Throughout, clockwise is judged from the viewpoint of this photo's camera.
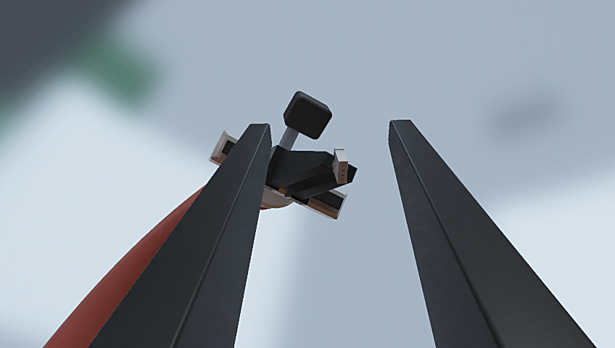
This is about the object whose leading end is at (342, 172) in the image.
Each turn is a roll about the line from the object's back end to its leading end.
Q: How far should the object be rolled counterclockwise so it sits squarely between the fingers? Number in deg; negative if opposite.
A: -31
